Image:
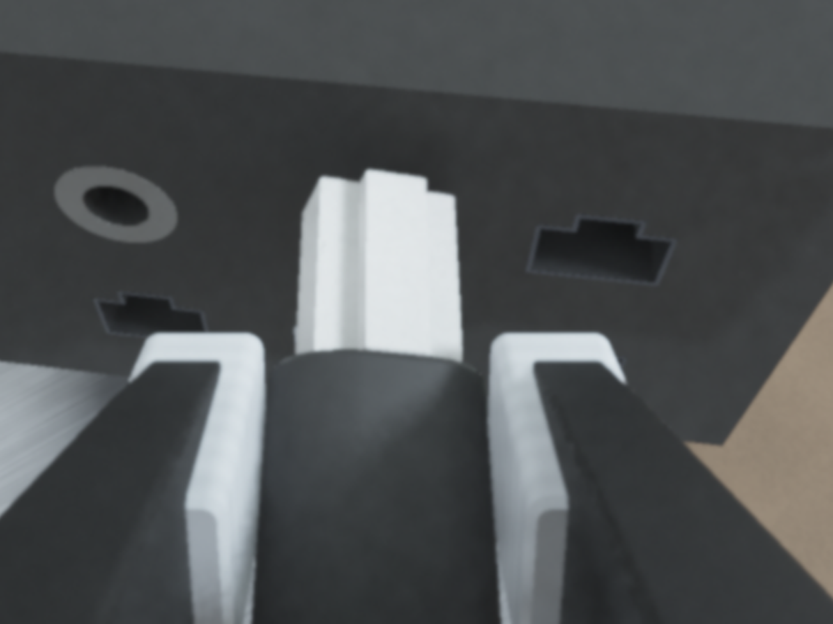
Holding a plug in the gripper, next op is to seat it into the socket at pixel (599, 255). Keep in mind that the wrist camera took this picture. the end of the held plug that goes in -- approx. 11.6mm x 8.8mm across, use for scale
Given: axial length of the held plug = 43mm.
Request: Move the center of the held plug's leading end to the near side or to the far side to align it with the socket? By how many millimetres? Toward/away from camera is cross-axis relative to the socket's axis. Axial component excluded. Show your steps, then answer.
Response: Tip at [377, 202], socket at [599, 255]
Gap along the axis ≈ 3.9 mm
Pushed straight in, it lands at [382, 167]
Its miss has a component of 76.2 px to the near side
Scale that way ≈ 6.49 px/mm
Offset = 76.2 / 6.49 = 11.7 mm
Final answer: far side, 11.7 mm
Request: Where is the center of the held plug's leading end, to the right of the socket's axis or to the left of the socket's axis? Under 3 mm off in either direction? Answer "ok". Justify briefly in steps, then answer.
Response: Tip at [377, 202], socket at [599, 255]
Gap along the axis ≈ 3.9 mm
Pushed straight in, it lands at [382, 167]
Its miss has a component of 219.6 px left
Scale that way ≈ 10.87 px/mm
Offset = 219.6 / 10.87 = 20.2 mm
Final answer: left
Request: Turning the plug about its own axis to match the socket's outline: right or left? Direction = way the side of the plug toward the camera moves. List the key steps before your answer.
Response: Across its tip, its midline runs from [312, 193] to [440, 211]
Matched to the socket, that would run from [310, 202] to [443, 202]
So it's rolled about 17° right
Final answer: left
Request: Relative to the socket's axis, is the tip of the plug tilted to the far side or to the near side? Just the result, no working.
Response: near side
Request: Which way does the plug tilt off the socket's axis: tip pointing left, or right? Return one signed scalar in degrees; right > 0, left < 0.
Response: -6
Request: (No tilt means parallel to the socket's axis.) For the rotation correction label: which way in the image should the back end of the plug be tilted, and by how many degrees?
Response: Left, 6°
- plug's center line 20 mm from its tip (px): [377, 441]
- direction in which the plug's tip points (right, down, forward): [0.00, -0.83, 0.56]
